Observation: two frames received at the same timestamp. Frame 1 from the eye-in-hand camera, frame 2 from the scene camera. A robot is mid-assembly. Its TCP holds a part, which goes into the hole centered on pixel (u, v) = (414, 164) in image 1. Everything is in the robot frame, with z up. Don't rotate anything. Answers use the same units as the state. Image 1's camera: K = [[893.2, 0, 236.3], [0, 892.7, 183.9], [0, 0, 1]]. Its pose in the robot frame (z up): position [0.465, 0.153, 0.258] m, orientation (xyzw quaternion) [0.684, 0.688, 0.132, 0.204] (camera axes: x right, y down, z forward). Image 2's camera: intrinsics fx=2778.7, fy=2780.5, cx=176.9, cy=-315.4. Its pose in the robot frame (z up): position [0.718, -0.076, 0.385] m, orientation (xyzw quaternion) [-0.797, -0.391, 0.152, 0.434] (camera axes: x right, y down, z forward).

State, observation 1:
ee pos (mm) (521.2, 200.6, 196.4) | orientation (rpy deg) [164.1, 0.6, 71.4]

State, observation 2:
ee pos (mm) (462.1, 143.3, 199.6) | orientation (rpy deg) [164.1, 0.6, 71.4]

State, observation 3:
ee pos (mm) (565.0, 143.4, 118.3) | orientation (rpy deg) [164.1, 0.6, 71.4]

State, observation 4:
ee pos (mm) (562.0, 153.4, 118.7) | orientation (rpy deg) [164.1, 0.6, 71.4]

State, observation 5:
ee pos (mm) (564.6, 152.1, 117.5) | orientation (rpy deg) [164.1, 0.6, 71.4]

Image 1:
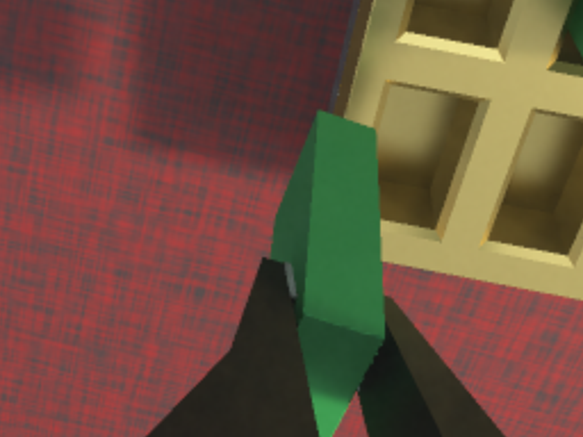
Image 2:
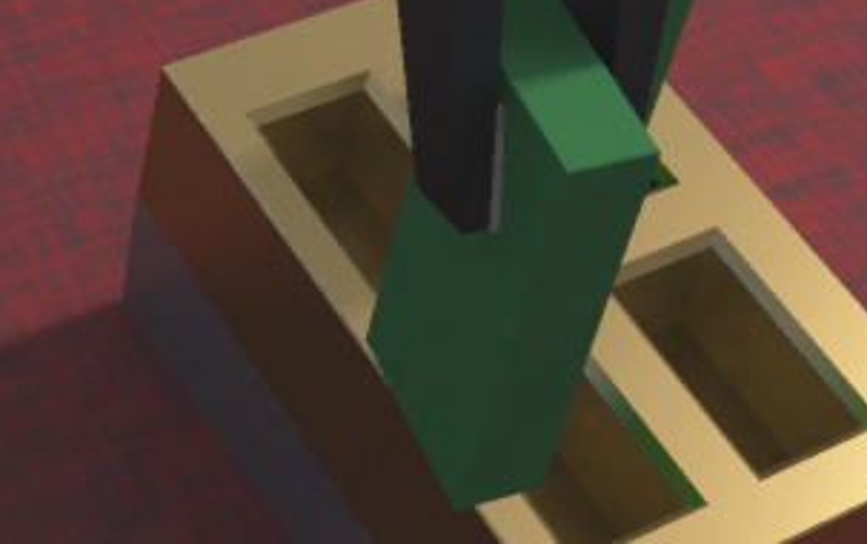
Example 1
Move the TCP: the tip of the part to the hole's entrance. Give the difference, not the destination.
(4.2, 22.5, -14.7)
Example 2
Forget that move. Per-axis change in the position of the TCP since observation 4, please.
(2.6, -1.3, -1.2)
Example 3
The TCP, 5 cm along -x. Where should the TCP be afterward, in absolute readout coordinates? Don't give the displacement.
(514.6, 152.1, 117.5)
